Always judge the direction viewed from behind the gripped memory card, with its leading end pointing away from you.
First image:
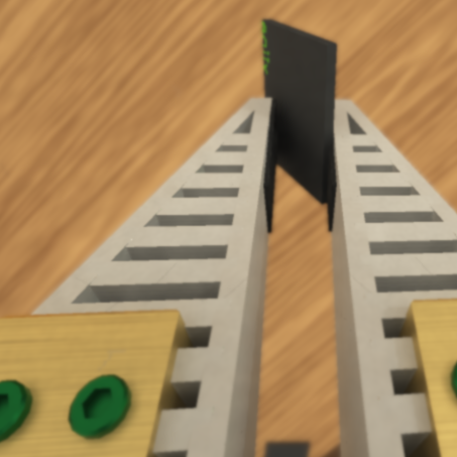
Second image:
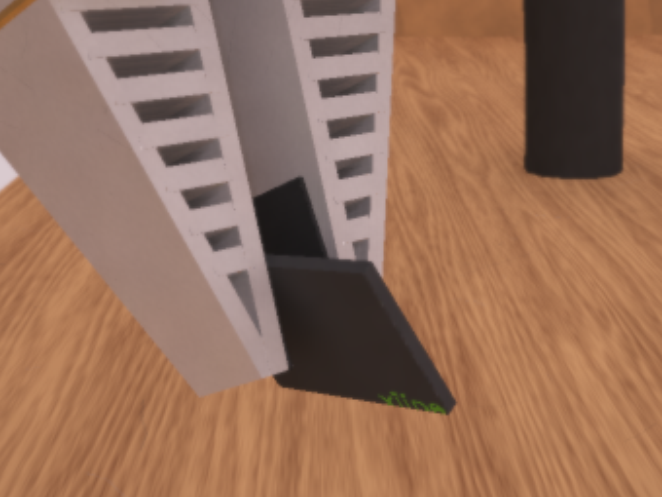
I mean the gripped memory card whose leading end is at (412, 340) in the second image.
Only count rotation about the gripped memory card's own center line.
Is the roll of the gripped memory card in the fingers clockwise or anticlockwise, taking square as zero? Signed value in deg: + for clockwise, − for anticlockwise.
+31
